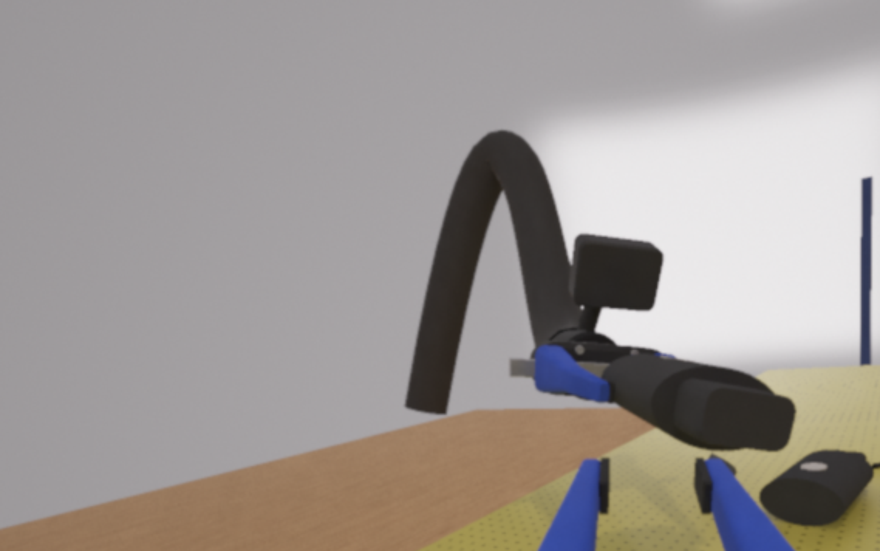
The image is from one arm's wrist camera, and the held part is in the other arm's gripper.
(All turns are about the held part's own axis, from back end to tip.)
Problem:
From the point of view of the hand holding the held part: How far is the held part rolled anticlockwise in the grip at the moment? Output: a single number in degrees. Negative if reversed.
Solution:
+6
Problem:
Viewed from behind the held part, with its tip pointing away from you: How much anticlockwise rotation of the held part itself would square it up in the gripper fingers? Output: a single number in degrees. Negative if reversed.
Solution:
-6
